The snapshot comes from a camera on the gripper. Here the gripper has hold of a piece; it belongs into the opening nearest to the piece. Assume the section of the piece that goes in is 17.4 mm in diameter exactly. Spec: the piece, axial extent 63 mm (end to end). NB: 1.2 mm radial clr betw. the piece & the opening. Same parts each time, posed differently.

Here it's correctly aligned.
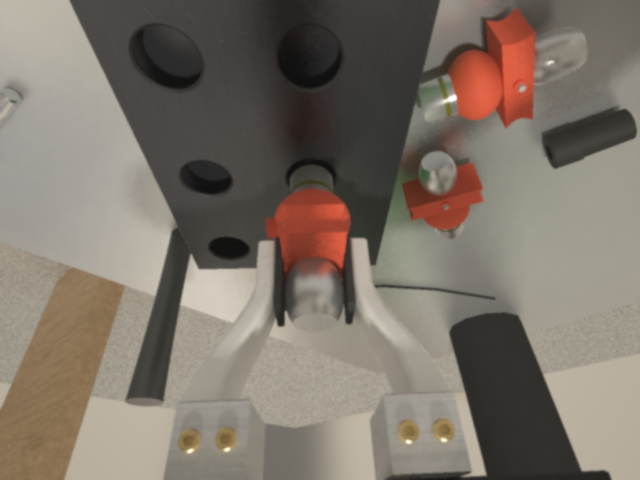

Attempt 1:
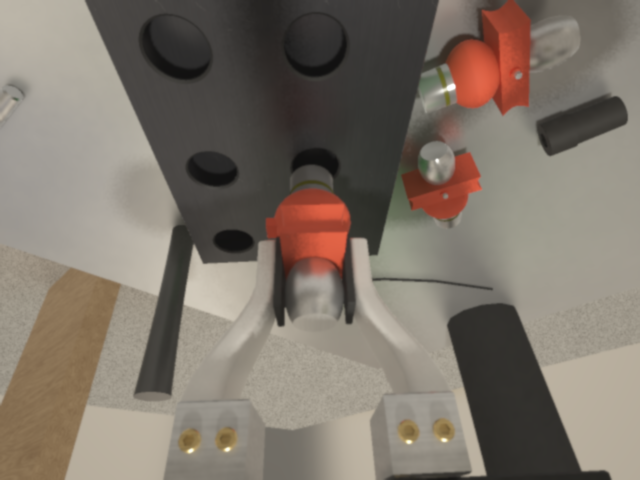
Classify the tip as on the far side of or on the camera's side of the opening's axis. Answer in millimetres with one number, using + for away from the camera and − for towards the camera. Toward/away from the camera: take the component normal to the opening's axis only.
0.5
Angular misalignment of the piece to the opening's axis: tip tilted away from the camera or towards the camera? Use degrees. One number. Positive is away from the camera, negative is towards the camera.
0

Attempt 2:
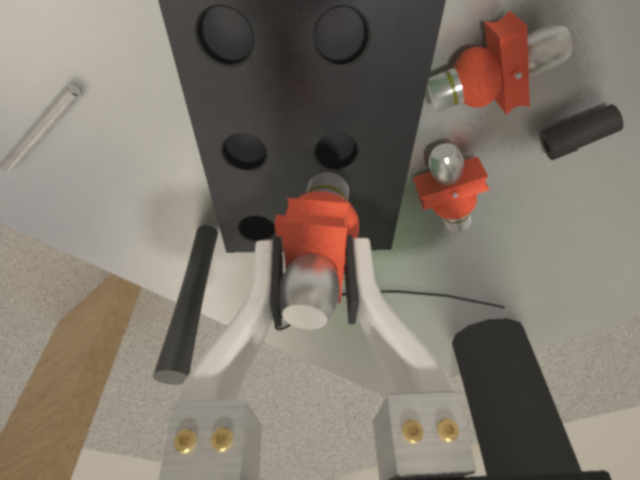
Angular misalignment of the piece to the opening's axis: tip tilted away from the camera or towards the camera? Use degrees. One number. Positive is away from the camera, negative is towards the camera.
1
